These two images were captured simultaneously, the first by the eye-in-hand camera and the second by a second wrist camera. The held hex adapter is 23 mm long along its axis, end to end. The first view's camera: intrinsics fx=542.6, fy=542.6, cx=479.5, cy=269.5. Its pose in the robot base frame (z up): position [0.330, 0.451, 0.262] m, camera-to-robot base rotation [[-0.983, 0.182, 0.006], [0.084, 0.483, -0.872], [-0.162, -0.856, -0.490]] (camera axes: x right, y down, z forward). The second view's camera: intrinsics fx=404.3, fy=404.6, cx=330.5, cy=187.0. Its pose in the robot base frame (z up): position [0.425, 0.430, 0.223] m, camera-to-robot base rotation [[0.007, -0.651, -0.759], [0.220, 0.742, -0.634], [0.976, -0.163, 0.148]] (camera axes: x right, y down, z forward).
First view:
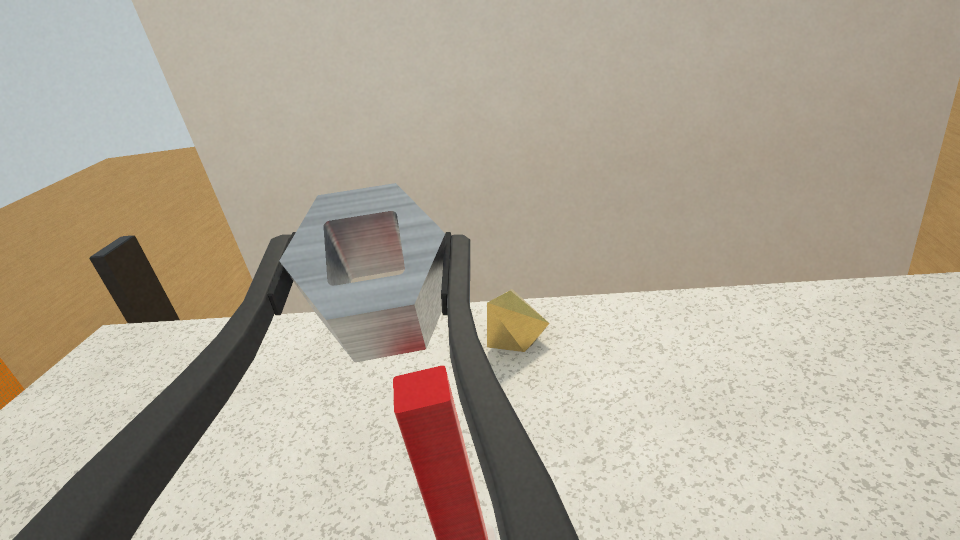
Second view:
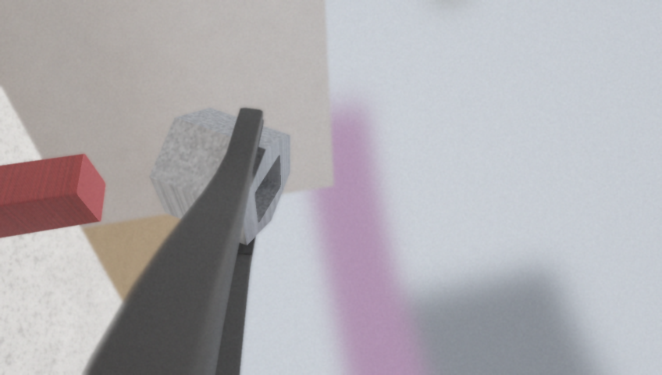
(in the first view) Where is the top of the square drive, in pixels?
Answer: (420, 388)
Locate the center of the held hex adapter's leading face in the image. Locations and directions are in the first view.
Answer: (384, 300)
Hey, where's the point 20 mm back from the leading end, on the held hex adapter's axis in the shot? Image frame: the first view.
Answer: (366, 254)
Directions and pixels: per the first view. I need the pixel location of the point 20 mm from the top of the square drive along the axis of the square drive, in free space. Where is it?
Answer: (400, 316)
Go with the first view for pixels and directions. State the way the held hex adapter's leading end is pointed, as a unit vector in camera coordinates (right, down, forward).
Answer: [0.00, 0.46, 0.89]
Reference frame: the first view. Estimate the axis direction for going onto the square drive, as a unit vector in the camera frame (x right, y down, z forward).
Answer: [0.16, 0.86, 0.49]
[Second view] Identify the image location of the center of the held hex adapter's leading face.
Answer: (187, 159)
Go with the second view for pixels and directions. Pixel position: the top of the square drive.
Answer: (92, 188)
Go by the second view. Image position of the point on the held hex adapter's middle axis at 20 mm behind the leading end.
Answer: (258, 185)
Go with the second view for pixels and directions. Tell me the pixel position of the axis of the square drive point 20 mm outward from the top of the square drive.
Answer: (176, 175)
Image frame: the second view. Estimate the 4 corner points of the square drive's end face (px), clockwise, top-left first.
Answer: (83, 151), (106, 183), (100, 223), (76, 193)
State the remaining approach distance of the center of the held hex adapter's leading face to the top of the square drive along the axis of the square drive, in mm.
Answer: 23 mm
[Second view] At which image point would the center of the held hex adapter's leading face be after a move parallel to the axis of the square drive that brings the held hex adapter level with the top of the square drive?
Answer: (88, 173)
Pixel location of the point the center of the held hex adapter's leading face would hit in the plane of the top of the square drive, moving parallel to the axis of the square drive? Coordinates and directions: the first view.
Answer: (408, 383)
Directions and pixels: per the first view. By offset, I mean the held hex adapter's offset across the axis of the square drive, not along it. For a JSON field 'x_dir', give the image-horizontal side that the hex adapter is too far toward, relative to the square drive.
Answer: left
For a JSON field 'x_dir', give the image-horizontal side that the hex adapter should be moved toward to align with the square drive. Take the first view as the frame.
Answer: right
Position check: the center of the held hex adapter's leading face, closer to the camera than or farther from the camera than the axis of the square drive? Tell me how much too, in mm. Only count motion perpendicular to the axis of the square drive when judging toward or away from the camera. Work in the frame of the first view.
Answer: Farther, 3 mm
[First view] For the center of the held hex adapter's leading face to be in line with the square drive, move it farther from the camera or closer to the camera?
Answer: Closer
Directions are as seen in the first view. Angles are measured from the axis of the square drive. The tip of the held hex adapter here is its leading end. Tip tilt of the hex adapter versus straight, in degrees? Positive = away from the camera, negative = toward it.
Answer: +34°
